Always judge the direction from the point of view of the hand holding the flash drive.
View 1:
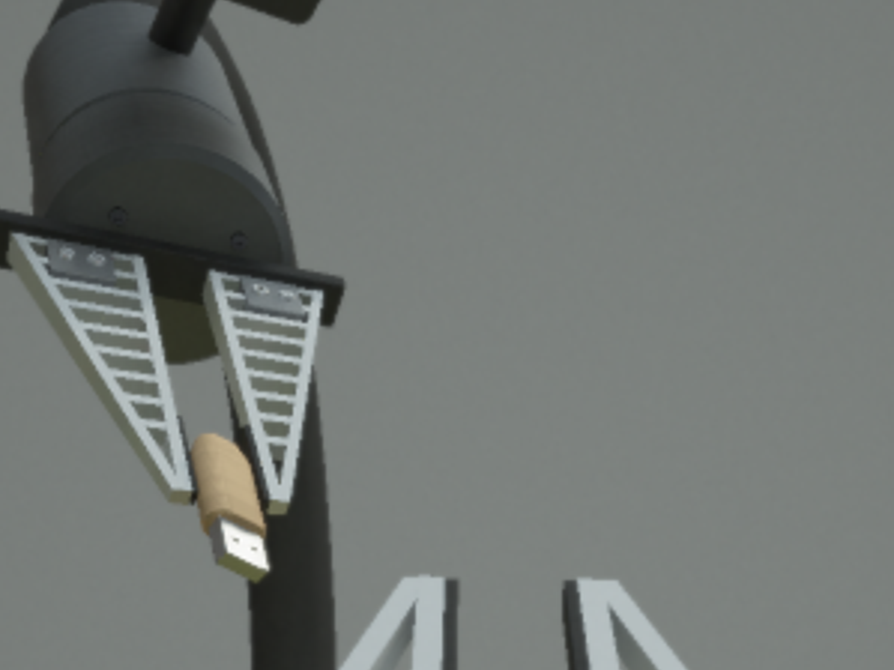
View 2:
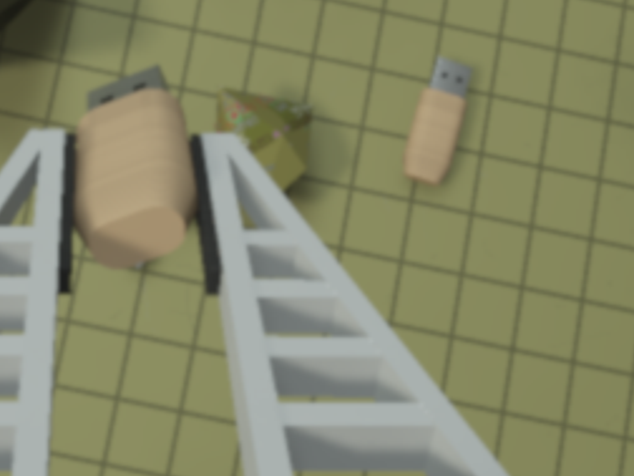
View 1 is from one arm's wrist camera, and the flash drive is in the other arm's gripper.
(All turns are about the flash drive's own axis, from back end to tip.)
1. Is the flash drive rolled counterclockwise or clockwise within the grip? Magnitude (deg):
counterclockwise, 25 degrees
